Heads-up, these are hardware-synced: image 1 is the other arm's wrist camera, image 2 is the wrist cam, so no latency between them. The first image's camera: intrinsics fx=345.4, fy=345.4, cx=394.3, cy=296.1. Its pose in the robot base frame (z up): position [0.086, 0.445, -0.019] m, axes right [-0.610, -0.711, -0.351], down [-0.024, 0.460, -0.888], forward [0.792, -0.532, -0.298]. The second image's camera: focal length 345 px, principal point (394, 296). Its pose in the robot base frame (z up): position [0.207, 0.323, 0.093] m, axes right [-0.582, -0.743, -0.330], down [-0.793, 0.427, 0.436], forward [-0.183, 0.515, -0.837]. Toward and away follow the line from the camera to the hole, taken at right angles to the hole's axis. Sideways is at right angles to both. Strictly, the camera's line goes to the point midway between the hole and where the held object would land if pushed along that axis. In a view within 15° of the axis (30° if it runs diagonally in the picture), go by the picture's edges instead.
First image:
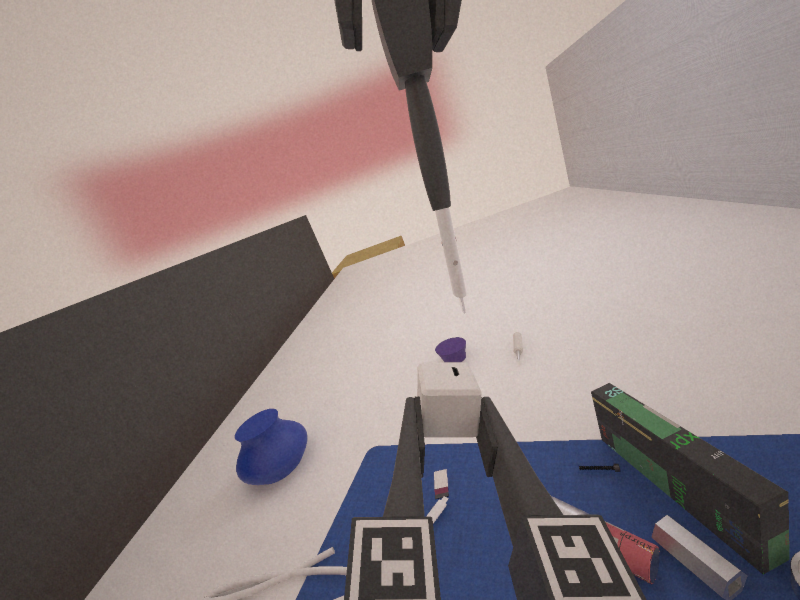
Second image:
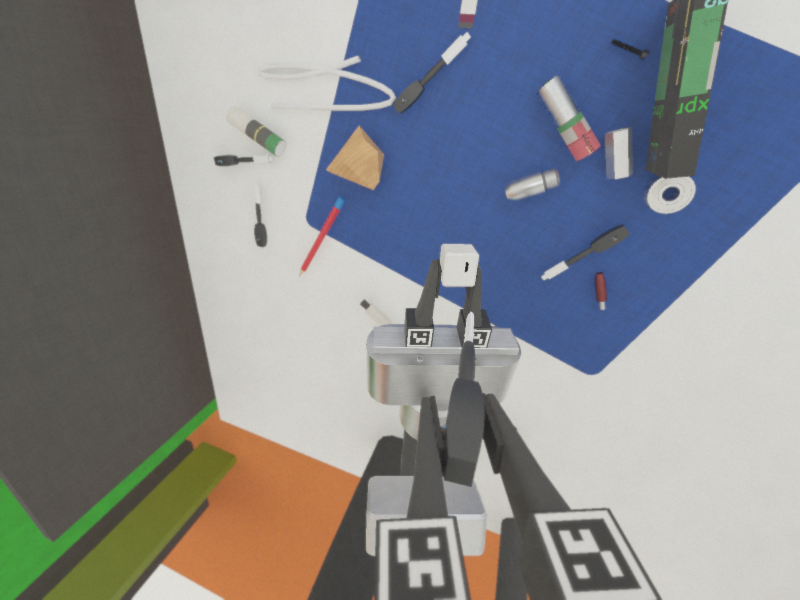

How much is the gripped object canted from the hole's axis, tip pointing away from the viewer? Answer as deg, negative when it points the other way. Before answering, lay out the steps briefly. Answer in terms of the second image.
Tip at (470, 315)
50 mm back along its center line: (466, 380)
If it were straight, that would be at (501, 386)
The difference has a component of 15.5 px toward the viewer
At about 2.17 px/mm, that's 15.5 / 2.17 = 7.1 mm
Its back end leans asin(7.1 / 50) = 8° that way, so its tip points away from the viewer
Answer: +8
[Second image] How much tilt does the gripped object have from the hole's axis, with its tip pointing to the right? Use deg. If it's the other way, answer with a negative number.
+12
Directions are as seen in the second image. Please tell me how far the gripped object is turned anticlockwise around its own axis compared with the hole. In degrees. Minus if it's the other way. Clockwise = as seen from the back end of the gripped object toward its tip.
-1
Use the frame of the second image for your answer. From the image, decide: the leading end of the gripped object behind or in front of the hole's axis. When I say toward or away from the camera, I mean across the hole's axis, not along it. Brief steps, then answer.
The second image: tip at (470, 315), hole at (466, 267)
The first image: tip at (463, 311), hole at (455, 371)
Let g be the gap along the axis, d the offset away from the second image's camera, and s the offset to the right in the second image
s ≈ -8.9 mm
In the second image it looks 21.4 mm out along the axis: 0.43 g + 0.9 d + 0.05 s = 21.4
In the first image it looks 15.8 mm out along the axis: 0.88 g - 0.36 d + 0.32 s = 15.8
Solving: g = 26.0 mm, d = 11.8 mm
Answer: Behind
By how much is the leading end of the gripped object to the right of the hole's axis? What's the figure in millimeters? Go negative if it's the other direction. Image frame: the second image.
-8.9
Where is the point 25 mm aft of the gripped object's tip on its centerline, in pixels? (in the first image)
(443, 217)
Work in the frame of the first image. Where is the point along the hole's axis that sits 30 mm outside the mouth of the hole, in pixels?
(460, 282)
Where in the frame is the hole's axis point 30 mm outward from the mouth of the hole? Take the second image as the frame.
(480, 292)
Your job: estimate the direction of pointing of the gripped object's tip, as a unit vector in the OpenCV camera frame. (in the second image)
[0.22, -0.41, 0.88]
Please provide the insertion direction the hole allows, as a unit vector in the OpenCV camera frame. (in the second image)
[-0.02, -0.45, 0.89]
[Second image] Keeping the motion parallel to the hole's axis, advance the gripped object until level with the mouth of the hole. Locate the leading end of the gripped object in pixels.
(460, 291)
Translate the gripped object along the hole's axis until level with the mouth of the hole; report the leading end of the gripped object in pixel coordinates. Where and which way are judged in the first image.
(458, 397)
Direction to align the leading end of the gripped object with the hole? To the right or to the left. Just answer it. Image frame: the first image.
Left
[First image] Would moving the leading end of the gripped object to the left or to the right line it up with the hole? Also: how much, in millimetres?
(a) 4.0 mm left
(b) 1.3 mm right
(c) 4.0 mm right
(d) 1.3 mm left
d
